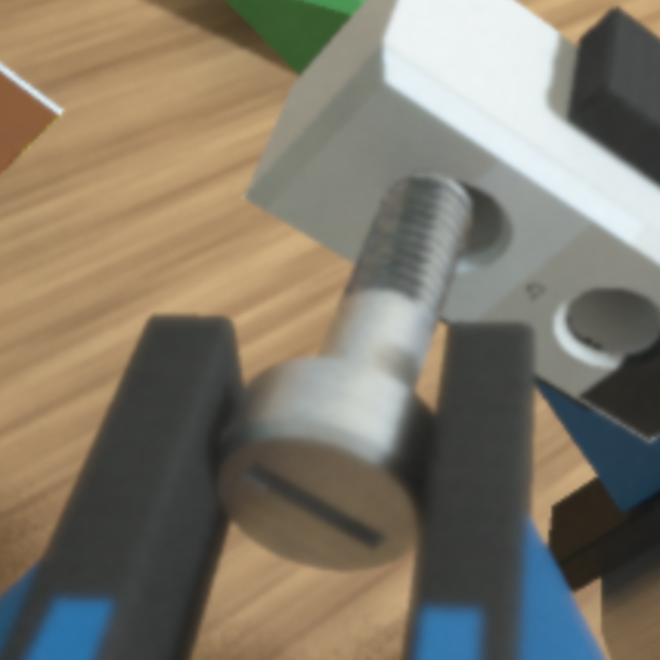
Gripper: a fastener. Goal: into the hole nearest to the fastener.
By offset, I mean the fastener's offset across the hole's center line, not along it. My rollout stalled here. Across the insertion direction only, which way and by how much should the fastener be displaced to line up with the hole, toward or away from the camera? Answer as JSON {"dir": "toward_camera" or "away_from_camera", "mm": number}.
{"dir": "away_from_camera", "mm": 3.8}

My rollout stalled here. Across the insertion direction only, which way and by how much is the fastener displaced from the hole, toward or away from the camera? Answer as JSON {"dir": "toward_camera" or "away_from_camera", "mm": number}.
{"dir": "toward_camera", "mm": 3.8}

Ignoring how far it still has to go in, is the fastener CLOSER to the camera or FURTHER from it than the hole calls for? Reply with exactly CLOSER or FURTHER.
CLOSER

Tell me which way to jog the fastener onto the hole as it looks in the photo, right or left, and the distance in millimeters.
Right, 2.3 millimeters

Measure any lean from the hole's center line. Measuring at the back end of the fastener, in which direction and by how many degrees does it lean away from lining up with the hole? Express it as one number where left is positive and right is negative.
+4°

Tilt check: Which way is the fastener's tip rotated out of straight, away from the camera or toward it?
The tip is rotated 3° away from the camera.

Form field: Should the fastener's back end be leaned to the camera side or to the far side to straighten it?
The back end should be leaned 3° to the far side.
